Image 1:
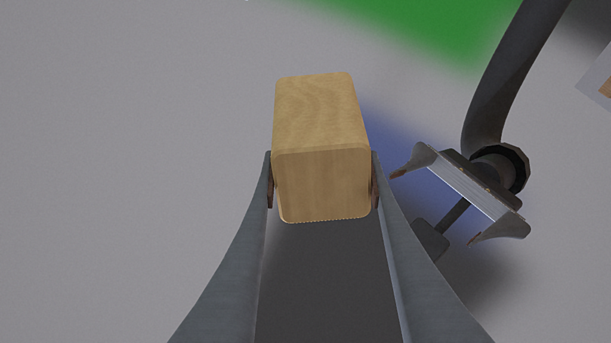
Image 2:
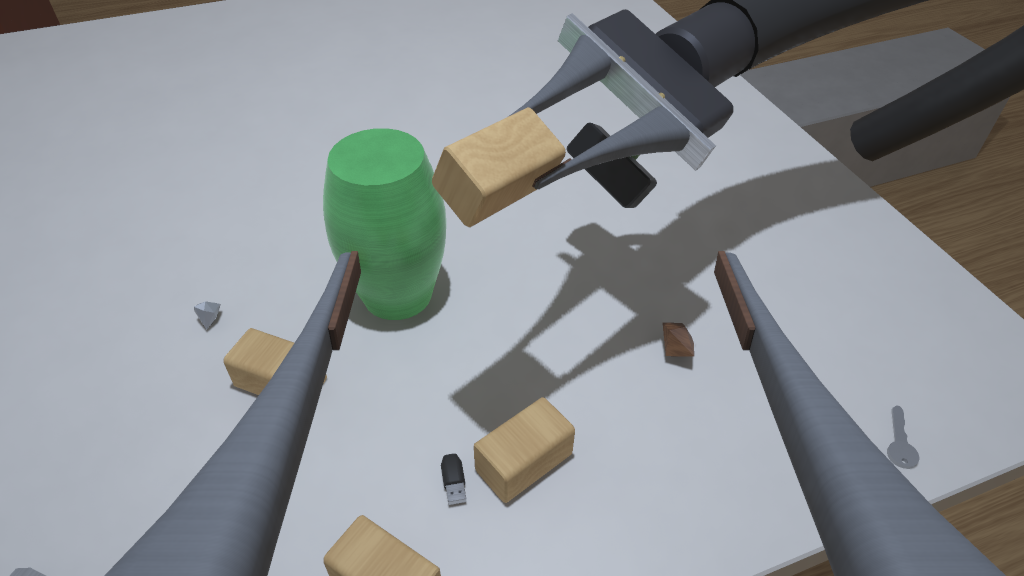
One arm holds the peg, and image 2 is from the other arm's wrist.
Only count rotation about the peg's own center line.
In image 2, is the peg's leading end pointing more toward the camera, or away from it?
Toward
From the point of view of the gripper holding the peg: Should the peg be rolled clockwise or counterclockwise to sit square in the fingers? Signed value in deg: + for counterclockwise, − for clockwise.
-5
